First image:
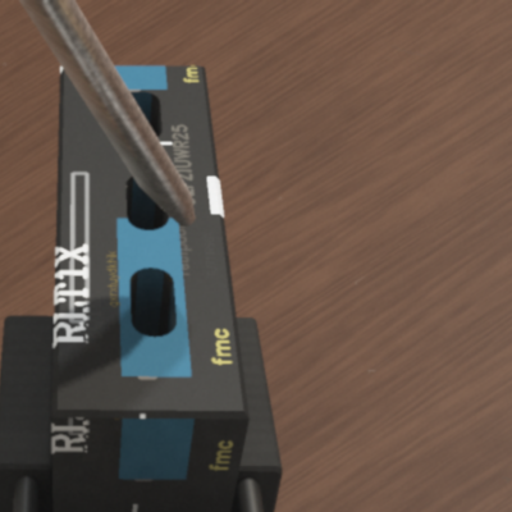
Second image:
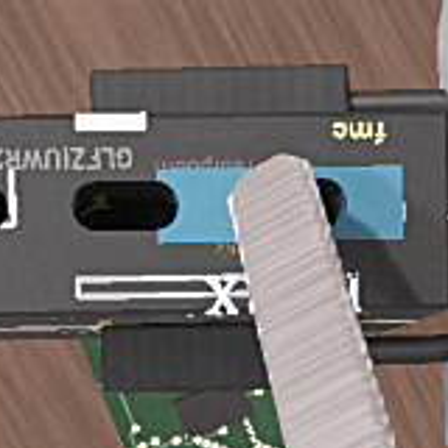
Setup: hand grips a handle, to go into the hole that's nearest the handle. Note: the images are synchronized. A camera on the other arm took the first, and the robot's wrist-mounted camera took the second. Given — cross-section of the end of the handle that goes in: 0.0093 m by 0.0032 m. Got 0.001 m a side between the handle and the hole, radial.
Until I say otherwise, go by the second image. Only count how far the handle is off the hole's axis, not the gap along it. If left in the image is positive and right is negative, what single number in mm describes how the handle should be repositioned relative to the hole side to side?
-3.6 mm

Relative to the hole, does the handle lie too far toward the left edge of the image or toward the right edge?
It lies too far toward the left edge.

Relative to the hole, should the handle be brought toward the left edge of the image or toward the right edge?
It should be brought toward the right edge.

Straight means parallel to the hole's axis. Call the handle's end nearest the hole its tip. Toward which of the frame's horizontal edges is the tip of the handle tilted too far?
Toward the top edge

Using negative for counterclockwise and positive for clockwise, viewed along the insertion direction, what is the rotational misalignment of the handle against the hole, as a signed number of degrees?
-29°

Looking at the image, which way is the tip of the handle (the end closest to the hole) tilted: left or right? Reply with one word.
left

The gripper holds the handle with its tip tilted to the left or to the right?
The tip is tilted to the left.

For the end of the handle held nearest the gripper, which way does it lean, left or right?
right

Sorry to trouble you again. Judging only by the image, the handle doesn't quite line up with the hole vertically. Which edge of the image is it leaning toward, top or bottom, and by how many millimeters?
Top, 2.3 mm

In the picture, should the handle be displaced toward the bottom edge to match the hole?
Yes

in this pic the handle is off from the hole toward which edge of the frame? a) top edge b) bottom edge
a
